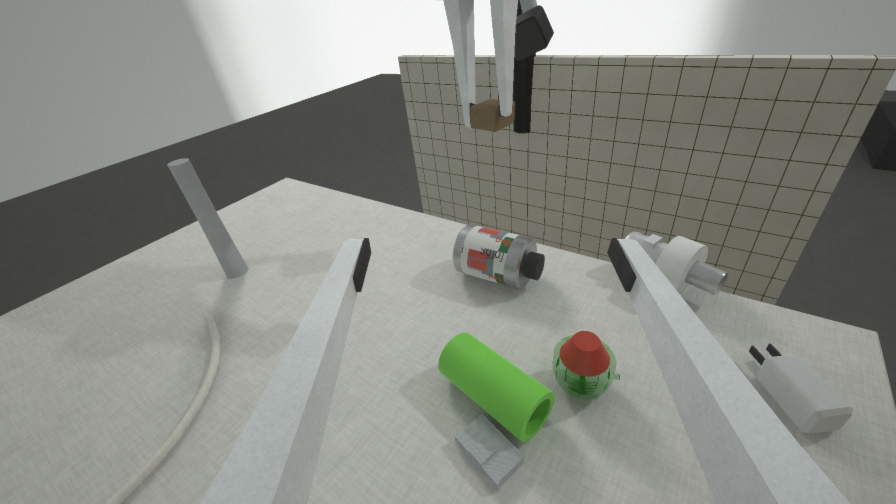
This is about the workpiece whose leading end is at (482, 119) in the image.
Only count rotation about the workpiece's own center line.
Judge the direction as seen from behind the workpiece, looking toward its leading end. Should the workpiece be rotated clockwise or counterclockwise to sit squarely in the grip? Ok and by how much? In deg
23° clockwise

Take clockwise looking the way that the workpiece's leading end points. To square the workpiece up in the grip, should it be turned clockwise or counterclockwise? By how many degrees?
23° clockwise

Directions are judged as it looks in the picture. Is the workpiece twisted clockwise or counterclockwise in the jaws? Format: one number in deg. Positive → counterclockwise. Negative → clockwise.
-23
